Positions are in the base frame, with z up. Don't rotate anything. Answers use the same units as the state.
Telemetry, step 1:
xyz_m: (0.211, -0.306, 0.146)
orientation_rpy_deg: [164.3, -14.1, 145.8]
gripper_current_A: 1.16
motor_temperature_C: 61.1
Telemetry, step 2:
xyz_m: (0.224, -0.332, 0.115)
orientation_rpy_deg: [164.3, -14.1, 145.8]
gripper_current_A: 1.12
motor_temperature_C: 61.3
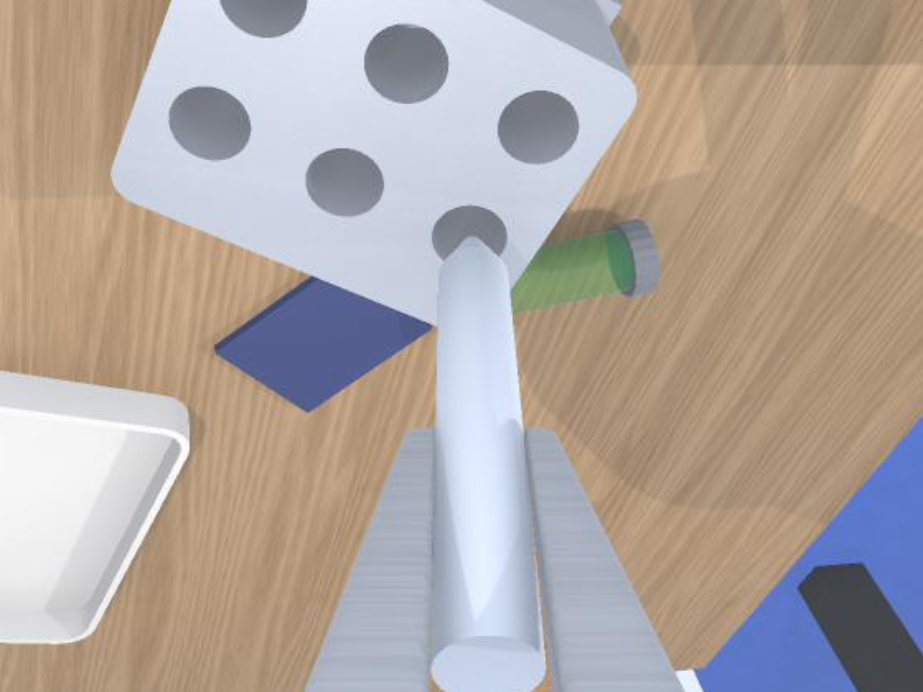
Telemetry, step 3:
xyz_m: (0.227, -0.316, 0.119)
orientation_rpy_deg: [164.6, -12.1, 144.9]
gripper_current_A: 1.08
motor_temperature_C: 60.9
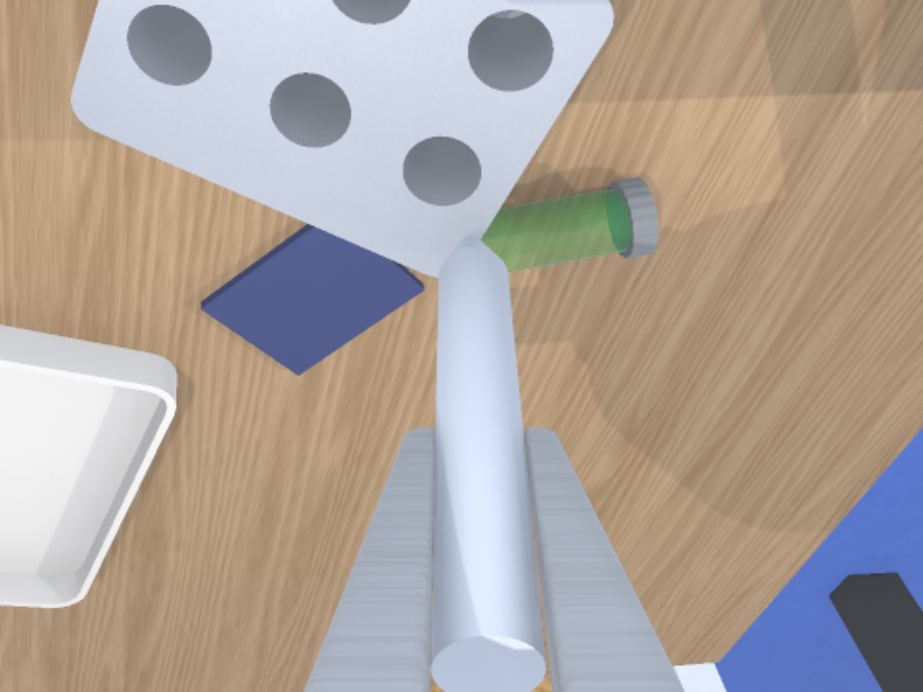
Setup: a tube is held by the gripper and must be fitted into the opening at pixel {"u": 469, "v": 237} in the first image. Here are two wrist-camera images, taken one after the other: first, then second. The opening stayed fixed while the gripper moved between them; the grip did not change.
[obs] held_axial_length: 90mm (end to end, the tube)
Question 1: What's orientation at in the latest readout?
[164.6, -12.1, 144.9]
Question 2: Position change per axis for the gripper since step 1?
(0.016, -0.010, -0.027)
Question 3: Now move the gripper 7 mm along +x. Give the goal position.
(0.234, -0.316, 0.119)
